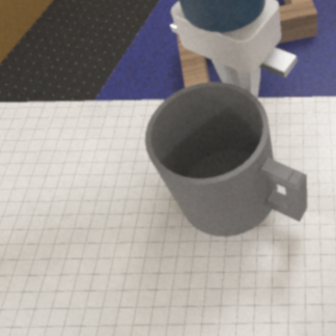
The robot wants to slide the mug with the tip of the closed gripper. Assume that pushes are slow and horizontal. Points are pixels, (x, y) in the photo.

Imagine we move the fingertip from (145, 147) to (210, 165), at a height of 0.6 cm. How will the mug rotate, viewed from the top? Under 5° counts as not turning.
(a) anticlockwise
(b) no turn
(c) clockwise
c
